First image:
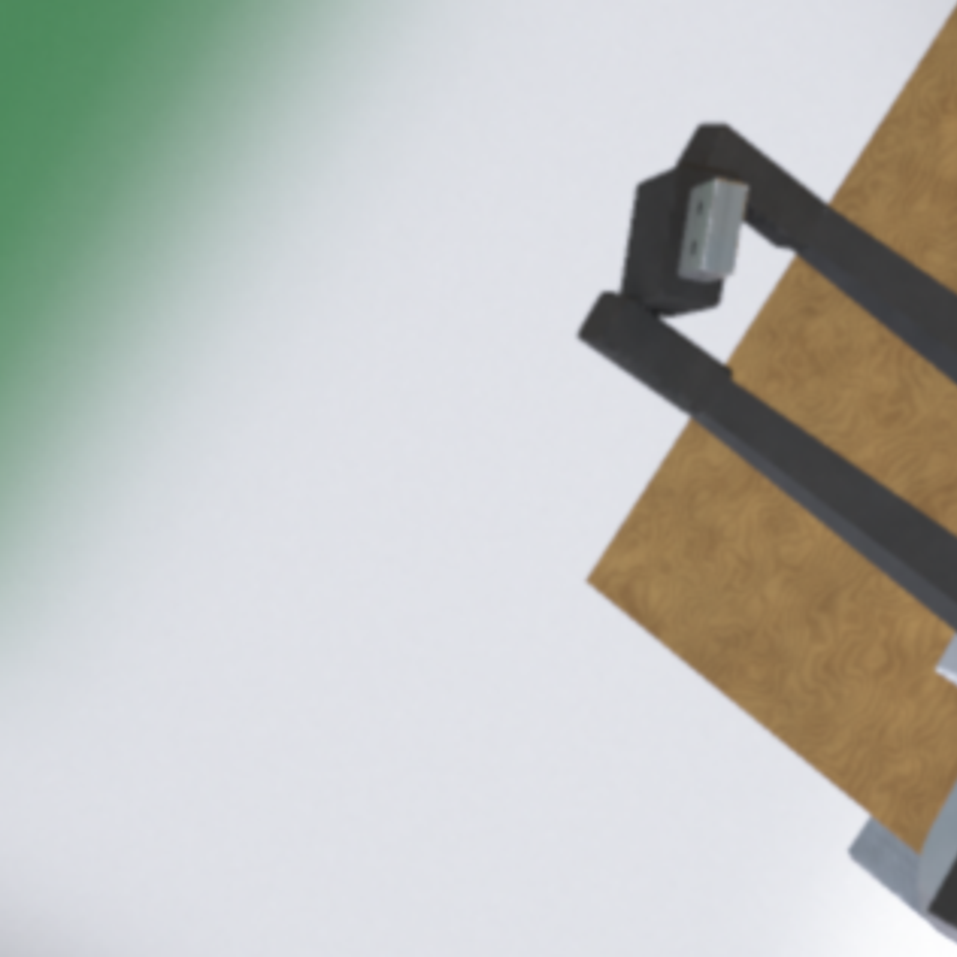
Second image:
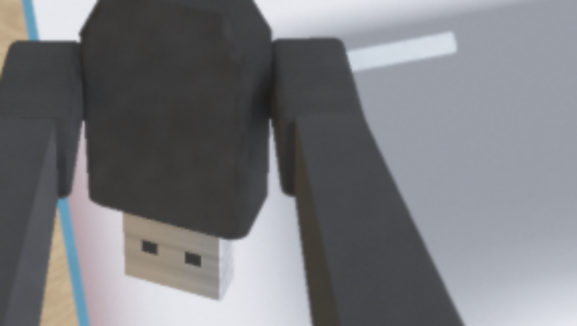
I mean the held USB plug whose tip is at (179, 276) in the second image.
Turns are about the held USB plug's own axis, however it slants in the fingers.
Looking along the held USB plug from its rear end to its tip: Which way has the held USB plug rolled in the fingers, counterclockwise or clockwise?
Clockwise
